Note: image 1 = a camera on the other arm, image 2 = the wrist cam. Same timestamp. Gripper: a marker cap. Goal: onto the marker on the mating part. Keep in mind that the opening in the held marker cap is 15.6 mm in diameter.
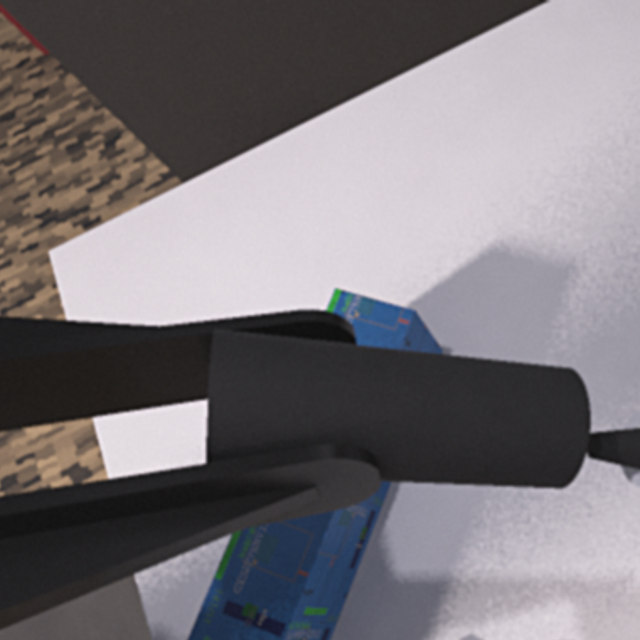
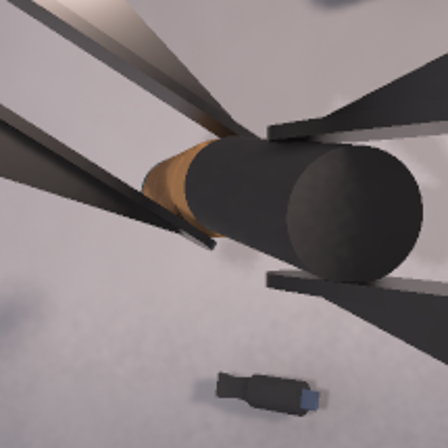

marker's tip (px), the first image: (593, 445)
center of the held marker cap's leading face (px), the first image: (563, 428)
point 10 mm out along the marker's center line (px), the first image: (542, 442)
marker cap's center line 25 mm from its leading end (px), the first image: (402, 416)
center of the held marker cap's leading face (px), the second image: (232, 185)
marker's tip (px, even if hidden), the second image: (244, 185)
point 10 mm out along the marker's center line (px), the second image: (254, 184)
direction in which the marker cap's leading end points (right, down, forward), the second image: [-0.08, -0.10, 0.99]
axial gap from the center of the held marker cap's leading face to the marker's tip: 8.2 mm
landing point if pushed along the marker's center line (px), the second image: (224, 186)
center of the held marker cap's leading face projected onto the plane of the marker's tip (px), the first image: (605, 431)
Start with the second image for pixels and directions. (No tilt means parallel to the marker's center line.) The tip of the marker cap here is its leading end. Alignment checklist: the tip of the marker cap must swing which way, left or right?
right
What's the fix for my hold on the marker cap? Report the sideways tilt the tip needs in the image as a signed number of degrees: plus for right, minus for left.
8.2°
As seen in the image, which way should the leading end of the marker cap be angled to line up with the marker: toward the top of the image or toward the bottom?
bottom
